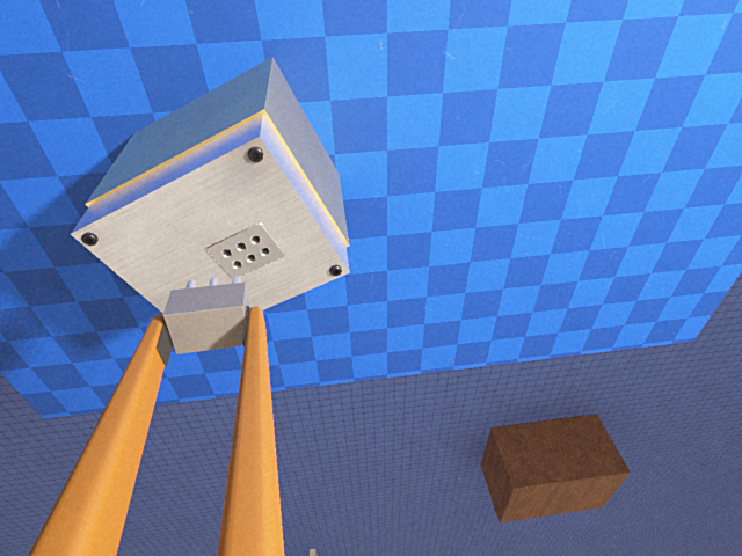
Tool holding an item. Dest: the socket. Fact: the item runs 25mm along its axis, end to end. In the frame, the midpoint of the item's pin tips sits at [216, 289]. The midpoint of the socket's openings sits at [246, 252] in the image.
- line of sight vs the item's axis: 34°
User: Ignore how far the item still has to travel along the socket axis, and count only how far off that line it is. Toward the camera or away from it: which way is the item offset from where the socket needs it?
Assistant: Toward
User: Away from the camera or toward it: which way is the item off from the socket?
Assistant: toward
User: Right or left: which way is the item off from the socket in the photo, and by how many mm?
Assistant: Left, 9.3 mm
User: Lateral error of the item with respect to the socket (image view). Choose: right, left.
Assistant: Left
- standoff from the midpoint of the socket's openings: 44.1 mm
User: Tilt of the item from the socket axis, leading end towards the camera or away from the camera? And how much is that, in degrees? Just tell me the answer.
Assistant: away, 8°
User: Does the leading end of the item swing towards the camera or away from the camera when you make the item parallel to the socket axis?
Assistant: towards
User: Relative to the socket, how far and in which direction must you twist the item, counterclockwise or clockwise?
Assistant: Twist it 25° counterclockwise.
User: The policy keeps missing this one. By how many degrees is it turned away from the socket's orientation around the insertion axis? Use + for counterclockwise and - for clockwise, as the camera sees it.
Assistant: -25°
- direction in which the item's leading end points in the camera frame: [-0.19, -0.54, 0.82]
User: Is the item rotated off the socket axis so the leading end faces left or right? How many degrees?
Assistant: left, 1°
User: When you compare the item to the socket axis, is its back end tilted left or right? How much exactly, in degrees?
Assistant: right, 1°
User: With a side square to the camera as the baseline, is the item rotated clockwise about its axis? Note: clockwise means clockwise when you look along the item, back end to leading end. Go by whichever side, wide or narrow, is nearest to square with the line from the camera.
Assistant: no
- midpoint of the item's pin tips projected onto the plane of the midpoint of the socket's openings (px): [229, 225]
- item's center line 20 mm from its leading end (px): [210, 322]
